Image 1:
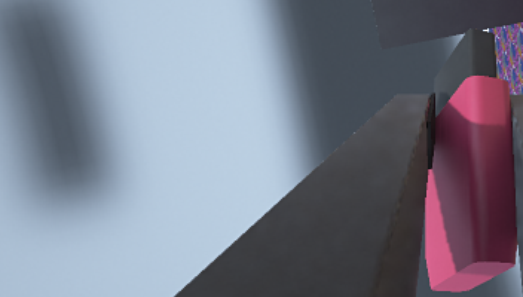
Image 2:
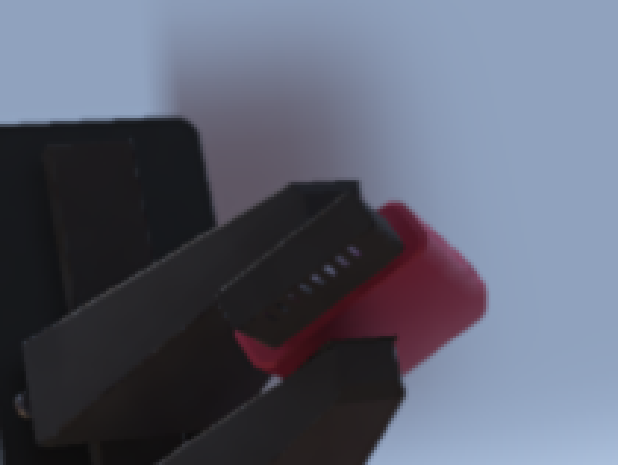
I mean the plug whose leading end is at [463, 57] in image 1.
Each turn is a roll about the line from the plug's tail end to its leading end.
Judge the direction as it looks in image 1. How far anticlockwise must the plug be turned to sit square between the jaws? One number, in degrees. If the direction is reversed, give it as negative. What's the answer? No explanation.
22
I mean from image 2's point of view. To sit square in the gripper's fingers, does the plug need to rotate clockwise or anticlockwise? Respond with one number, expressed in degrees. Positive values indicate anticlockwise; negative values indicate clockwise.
-22
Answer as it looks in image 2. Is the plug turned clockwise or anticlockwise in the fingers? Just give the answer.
Anticlockwise
